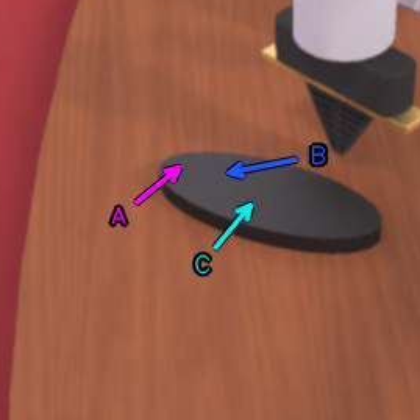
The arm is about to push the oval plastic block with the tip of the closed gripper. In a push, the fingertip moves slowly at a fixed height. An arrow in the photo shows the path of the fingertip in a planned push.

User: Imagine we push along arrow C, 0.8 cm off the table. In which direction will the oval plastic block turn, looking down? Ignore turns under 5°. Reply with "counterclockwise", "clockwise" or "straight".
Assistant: clockwise
